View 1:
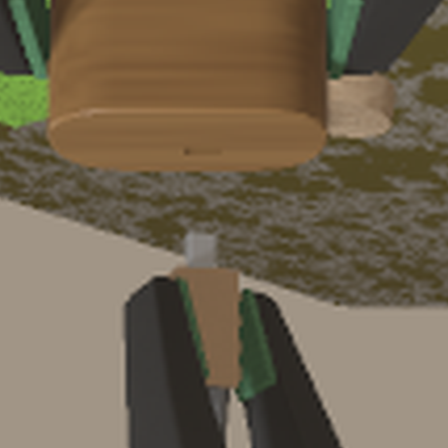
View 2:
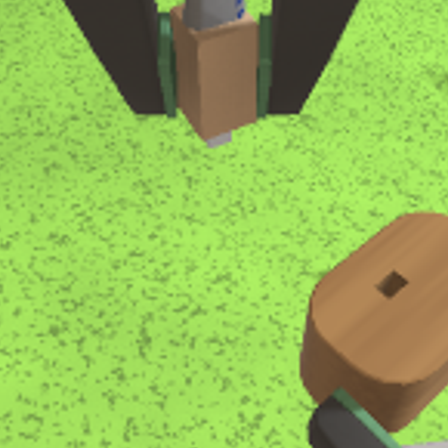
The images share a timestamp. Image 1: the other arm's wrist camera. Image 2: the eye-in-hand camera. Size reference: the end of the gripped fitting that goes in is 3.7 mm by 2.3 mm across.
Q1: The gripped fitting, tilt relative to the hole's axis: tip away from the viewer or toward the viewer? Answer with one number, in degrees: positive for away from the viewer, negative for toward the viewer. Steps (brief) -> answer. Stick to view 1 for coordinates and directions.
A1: If it were straight, the gripped fitting would be seen about 76° from end-on
It's seen about 76° from end-on
Its tail end leans 76 - 76 = 0°
So: 0

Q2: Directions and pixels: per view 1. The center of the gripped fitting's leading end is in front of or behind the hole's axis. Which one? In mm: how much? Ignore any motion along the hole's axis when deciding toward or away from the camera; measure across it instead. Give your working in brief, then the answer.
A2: View 1: tip at [200, 234], hole at [203, 151]
View 2: tip at [217, 140], hole at [391, 284]
Let g be the gap along the axis, d the offset away from view 1's camera, and s the offset to the right in view 1
s ≈ -0.3 mm
In view 1 it looks 11.4 mm out along the axis: 0.95 g + 0.32 d = 11.4
In view 2 it looks -30.4 mm across the axis (right is positive): -0.9 d - 0.43 s = -30.4
Solving: g = 0.6 mm, d = 33.9 mm
So: behind, 33.9 mm

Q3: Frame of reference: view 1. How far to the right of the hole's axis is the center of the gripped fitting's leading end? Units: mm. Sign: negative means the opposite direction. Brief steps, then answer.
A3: Tip at [200, 234], hole at [203, 151]
Gap along the axis ≈ 0.7 mm
Pushed straight in, it lands at [200, 230]
Its miss has a component of 2.5 px to the left
Scale that way ≈ 8.27 px/mm
Offset = 2.5 / 8.27 = 0.3 mm
So: -0.3
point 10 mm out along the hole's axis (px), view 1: [203, 246]
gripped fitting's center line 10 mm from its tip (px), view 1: [200, 306]
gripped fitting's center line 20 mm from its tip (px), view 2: [214, 23]
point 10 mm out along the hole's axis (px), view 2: [407, 235]
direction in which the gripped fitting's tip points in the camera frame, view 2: [-0.01, 0.59, 0.81]
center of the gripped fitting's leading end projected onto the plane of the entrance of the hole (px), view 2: [217, 143]
